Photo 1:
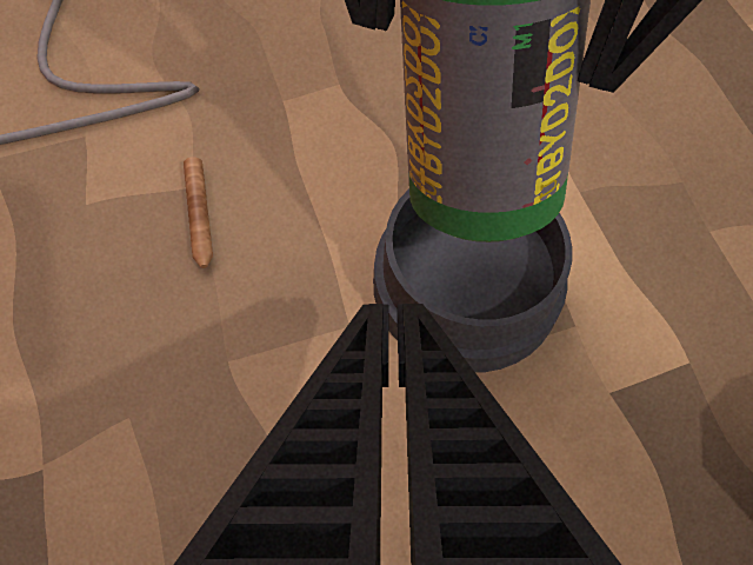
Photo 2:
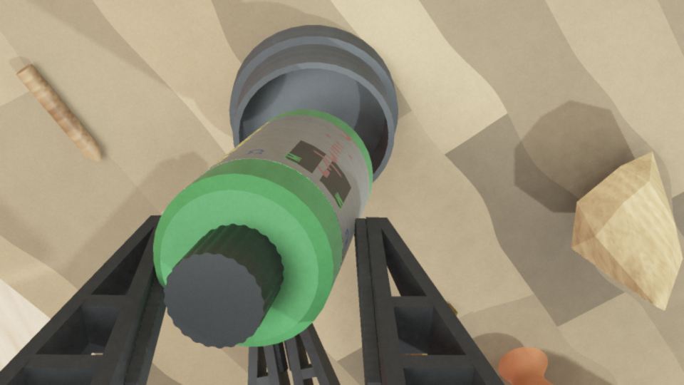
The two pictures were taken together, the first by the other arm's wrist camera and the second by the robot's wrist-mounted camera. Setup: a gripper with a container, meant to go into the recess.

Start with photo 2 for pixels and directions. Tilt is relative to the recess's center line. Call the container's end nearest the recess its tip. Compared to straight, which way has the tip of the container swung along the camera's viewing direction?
Away from the camera

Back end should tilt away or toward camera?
away

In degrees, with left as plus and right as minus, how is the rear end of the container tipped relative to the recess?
+11°

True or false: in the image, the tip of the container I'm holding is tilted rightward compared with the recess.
True

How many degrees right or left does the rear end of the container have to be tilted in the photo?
11° right.

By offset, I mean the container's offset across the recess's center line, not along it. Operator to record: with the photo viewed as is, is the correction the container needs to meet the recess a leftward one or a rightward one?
Rightward
